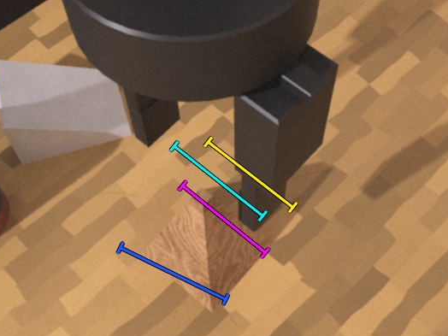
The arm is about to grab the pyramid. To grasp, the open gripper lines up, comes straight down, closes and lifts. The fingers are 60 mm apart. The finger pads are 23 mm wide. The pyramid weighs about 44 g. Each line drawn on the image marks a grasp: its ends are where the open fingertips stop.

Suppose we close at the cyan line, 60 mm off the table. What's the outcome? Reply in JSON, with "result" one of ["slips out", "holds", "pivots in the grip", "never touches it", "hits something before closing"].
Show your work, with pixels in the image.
Open fingertips: [174, 146] and [262, 215]
Way in: clear.
The fingers overlap it by 7 mm from their tips.
Width at the pads: 12 mm
Once gripped, the pads press on it about 20° from head-on.
Weight: about 44 g
Center of mass: [206, 234], 5 mm horizontally from the middle of where it's gripped
The pads can hold that.
Answer: {"result": "holds"}
